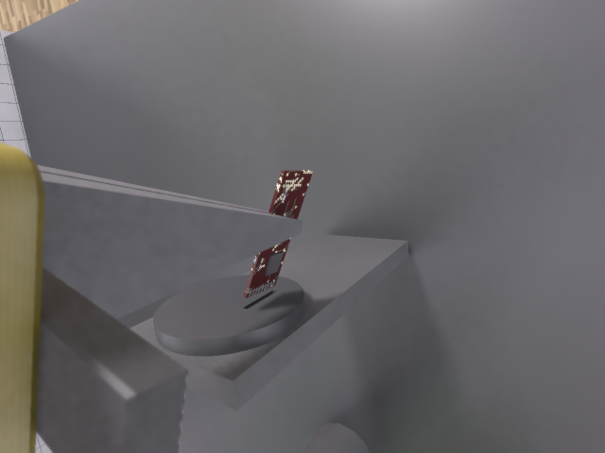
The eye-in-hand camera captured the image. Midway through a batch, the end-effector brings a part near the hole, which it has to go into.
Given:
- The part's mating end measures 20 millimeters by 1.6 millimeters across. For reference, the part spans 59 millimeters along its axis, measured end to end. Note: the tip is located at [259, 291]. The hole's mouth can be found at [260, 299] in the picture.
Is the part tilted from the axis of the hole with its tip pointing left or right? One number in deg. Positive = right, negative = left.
-21
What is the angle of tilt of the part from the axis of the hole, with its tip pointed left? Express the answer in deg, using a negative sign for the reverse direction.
21
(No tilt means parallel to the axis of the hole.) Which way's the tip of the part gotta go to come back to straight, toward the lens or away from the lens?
Toward
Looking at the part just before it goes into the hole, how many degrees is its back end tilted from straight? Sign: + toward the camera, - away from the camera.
+13°
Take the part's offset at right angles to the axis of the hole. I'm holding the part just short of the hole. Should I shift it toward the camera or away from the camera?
I should shift it away from the camera.
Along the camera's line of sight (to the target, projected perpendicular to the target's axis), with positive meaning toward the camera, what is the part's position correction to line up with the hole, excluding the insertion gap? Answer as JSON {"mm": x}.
{"mm": -6.4}
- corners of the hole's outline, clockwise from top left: [242, 307], [272, 290], [277, 291], [247, 309]
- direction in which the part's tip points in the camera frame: [-0.31, 0.89, 0.34]
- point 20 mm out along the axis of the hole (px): [255, 259]
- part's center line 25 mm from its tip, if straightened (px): [253, 238]
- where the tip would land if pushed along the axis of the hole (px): [261, 304]
